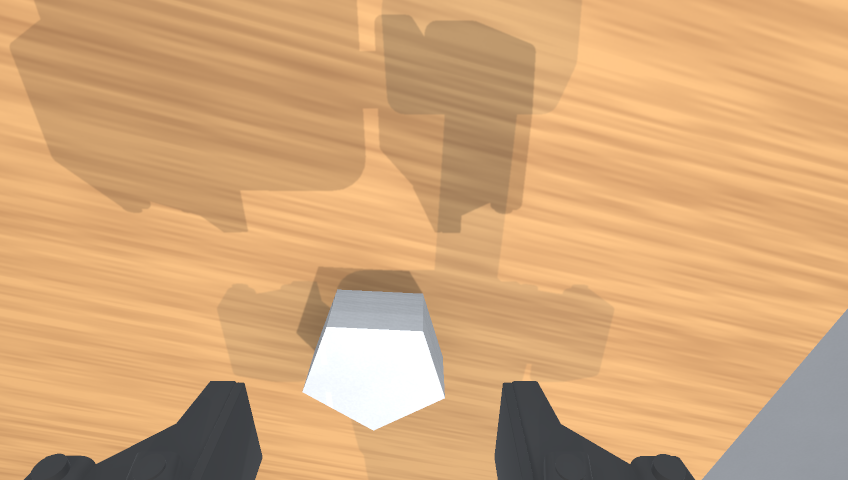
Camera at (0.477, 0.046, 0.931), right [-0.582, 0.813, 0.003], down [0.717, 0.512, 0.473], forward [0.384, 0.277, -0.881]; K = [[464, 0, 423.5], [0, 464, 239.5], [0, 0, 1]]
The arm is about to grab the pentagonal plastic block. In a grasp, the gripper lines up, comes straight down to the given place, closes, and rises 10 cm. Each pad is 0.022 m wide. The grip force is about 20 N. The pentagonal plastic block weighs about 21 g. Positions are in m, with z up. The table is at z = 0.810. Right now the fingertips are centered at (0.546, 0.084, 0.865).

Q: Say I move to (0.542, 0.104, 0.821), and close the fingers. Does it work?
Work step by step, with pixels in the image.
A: Open fingertips: (370, 319) and (539, 320)
Their height above the table: 0.011 m
Way in: a finger hits the pentagonal plastic block at (366, 327).
Answer: No.

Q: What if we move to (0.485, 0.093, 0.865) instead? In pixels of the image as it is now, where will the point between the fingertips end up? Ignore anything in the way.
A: (633, 225)

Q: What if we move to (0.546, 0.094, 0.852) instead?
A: (418, 394)

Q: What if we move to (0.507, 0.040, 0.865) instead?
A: (272, 150)

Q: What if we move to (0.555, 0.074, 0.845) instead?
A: (330, 357)

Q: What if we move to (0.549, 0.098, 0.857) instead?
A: (425, 424)

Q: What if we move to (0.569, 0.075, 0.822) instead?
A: (325, 335)

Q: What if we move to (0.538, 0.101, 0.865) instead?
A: (469, 432)
